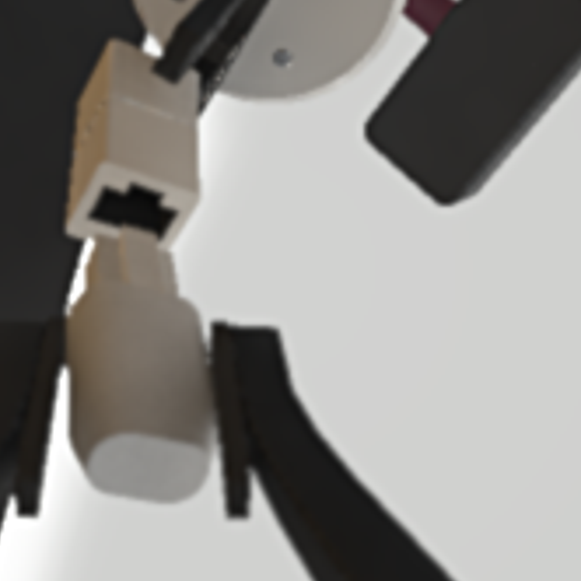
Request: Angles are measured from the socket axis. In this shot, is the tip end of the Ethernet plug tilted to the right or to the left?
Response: It's tilted to the left.
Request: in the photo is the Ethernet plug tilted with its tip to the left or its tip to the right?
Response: left
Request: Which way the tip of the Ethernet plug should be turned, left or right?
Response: It should be turned to the right.
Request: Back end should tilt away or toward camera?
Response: away
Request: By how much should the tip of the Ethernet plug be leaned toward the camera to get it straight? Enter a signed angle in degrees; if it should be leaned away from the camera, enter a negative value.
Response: 9.9°
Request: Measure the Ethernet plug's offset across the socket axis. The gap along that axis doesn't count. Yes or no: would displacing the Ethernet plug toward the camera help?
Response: Yes
